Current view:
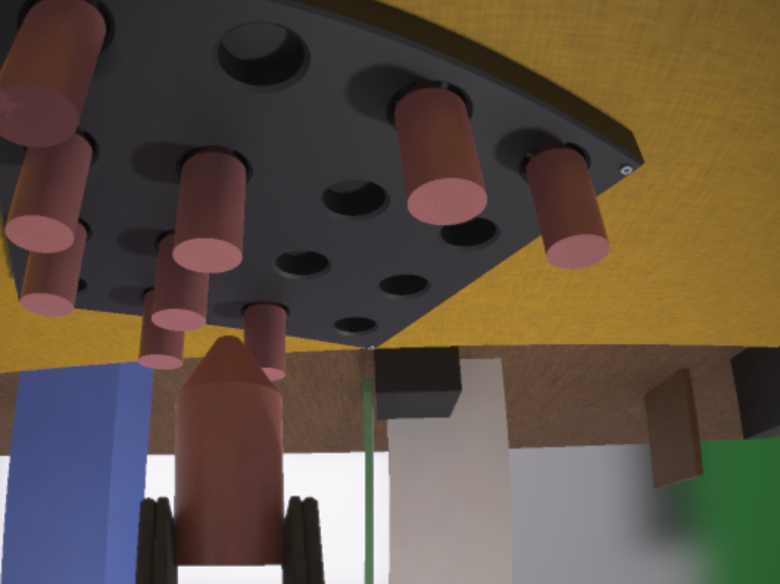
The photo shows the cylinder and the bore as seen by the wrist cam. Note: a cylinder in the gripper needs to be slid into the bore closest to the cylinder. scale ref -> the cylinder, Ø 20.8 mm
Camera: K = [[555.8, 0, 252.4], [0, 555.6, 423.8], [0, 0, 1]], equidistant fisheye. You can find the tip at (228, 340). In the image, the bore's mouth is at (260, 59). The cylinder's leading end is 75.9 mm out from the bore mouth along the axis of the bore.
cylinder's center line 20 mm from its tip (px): (228, 435)
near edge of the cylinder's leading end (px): (228, 335)
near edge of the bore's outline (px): (263, 26)
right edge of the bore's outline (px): (304, 62)
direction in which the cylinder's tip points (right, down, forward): [-0.02, -0.97, 0.25]
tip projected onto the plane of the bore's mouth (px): (242, 84)
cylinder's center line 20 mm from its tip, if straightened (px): (224, 436)
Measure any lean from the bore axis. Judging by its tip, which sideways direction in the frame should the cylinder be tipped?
Right
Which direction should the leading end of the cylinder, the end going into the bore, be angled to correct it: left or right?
right
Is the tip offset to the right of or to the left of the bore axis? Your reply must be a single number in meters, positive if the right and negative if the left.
-0.0046
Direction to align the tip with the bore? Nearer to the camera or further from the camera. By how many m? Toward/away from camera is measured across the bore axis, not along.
0.0095 m nearer
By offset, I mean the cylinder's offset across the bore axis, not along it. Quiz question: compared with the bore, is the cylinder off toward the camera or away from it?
Away from it
